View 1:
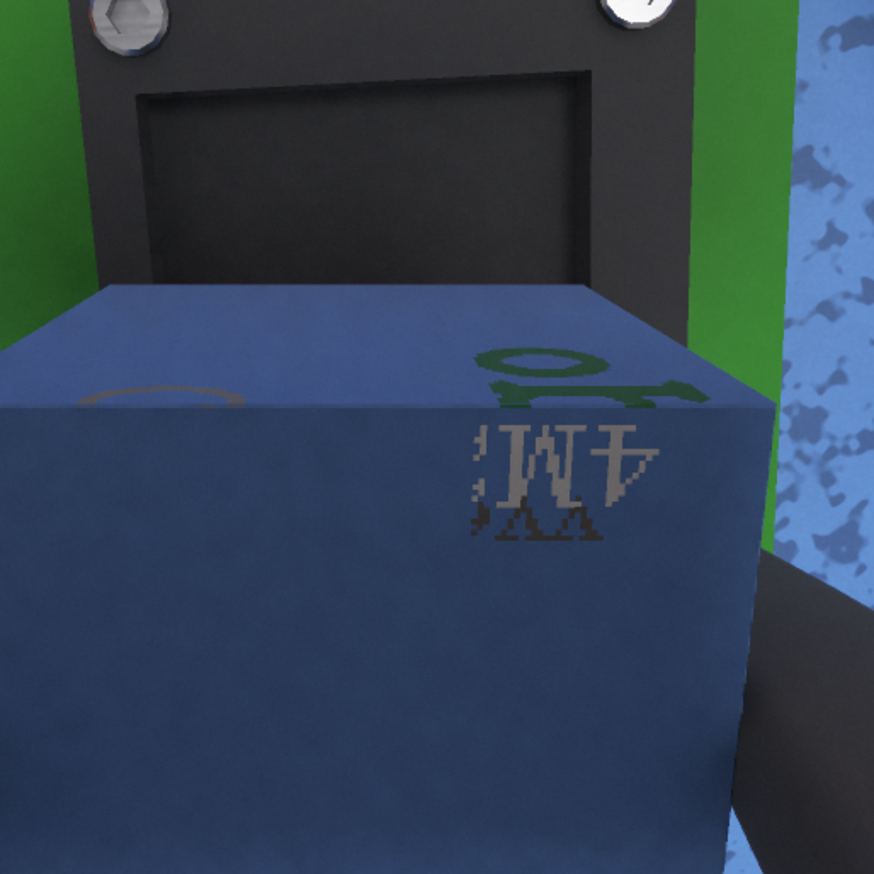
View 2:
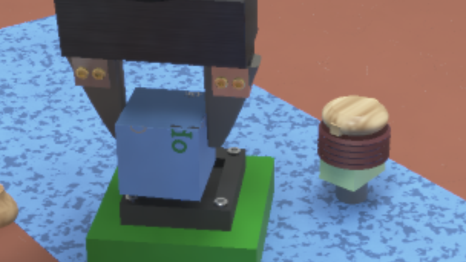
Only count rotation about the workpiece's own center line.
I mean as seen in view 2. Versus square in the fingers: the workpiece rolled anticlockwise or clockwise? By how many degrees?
0 deg
